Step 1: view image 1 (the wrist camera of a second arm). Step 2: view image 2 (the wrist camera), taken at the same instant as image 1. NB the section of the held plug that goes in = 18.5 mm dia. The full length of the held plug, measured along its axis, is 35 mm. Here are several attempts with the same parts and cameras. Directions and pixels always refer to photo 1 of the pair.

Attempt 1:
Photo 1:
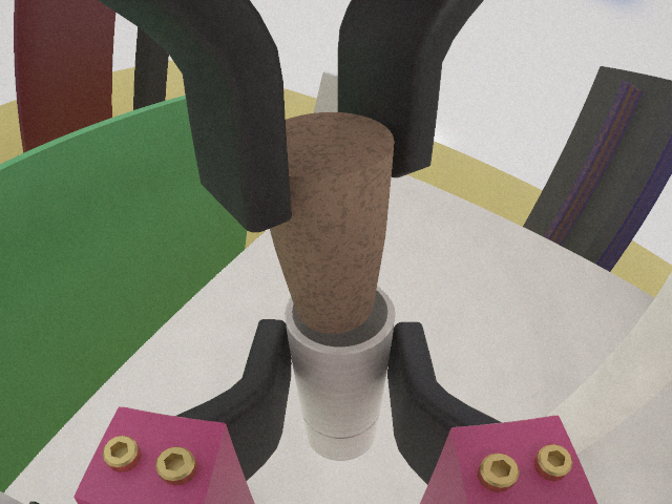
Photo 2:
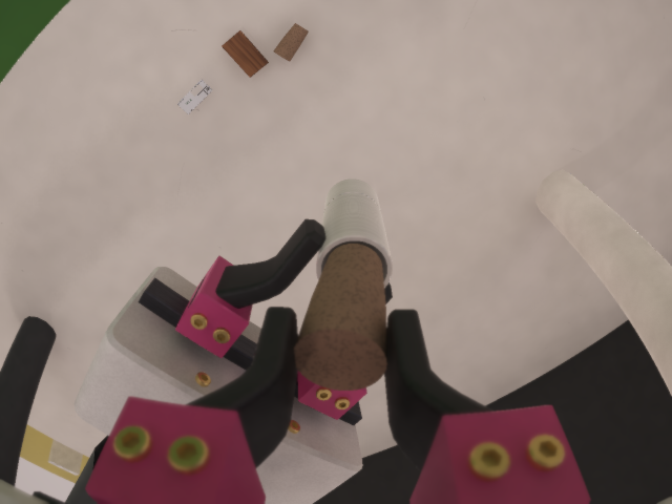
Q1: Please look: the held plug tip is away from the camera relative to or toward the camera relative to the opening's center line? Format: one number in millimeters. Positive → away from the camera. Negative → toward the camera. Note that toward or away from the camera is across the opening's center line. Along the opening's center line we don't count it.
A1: +1.3

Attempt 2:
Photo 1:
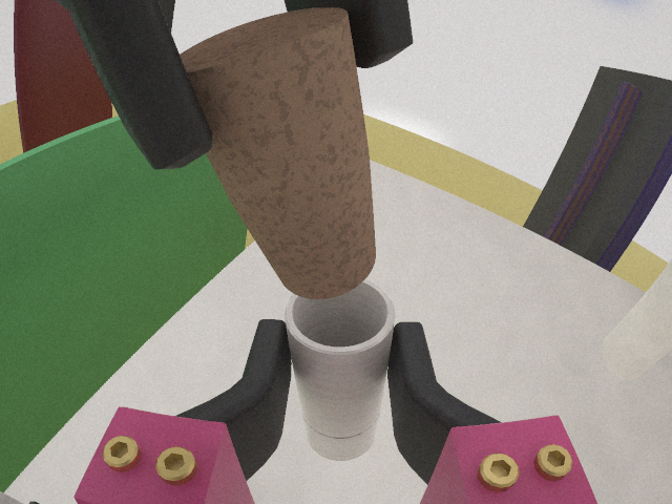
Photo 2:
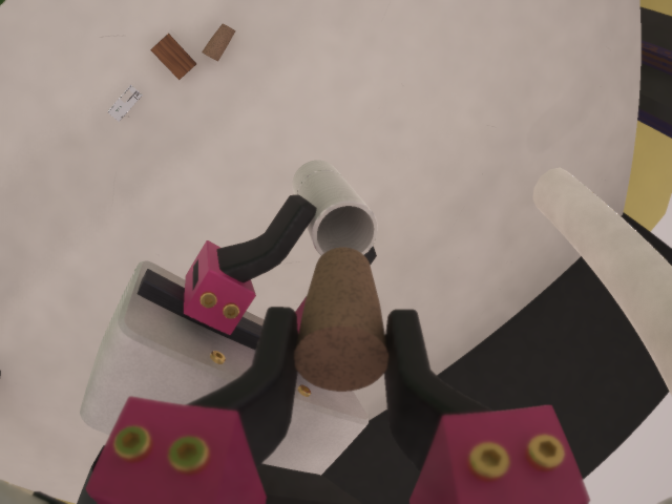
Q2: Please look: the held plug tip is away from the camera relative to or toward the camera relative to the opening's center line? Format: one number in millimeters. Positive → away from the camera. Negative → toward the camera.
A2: -5.7

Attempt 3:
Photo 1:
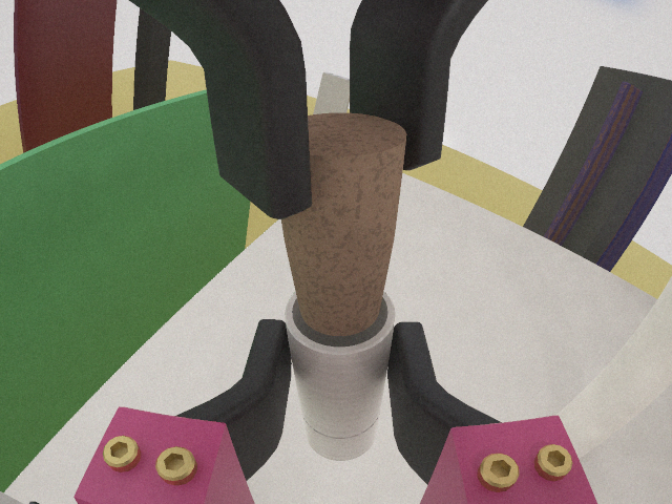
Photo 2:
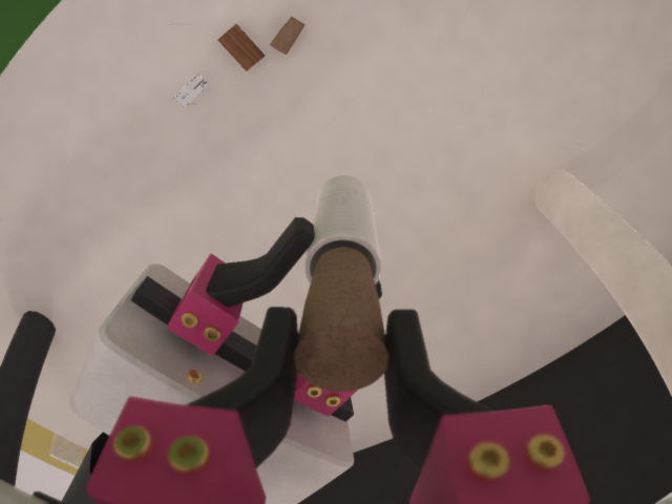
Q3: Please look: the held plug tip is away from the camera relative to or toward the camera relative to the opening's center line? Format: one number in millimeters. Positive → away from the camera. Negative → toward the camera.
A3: 0.0

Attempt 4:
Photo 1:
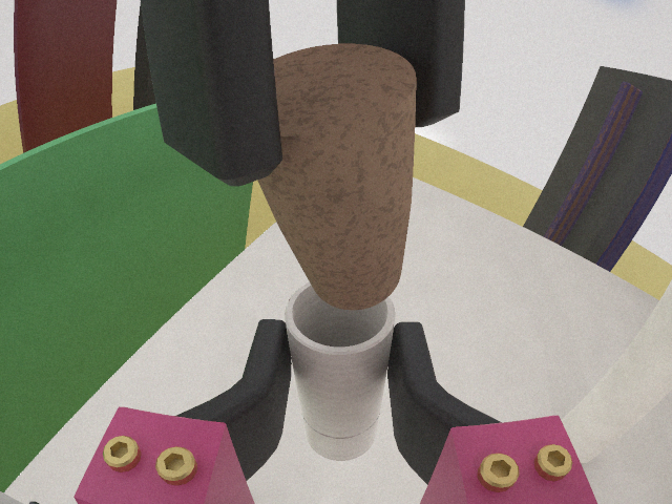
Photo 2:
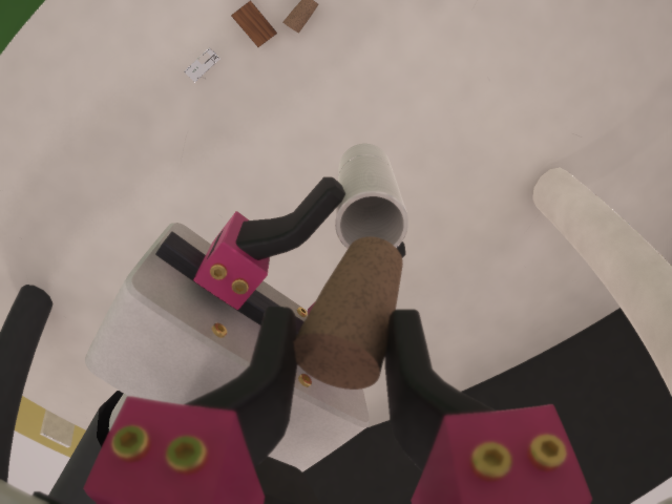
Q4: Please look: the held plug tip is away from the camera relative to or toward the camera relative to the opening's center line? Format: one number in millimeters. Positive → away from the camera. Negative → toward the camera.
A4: -2.8

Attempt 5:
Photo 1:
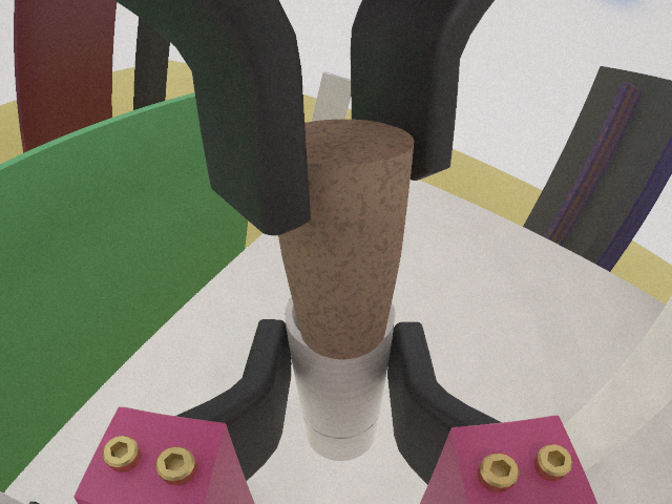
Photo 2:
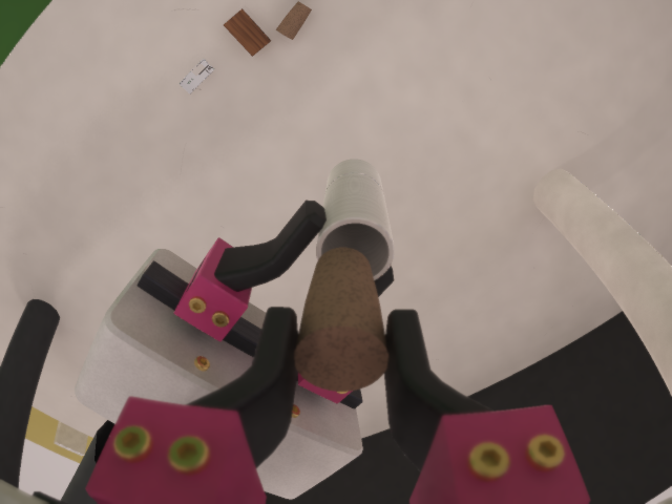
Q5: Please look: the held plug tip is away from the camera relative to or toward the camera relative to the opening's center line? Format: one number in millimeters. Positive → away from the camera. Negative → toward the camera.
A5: -5.9
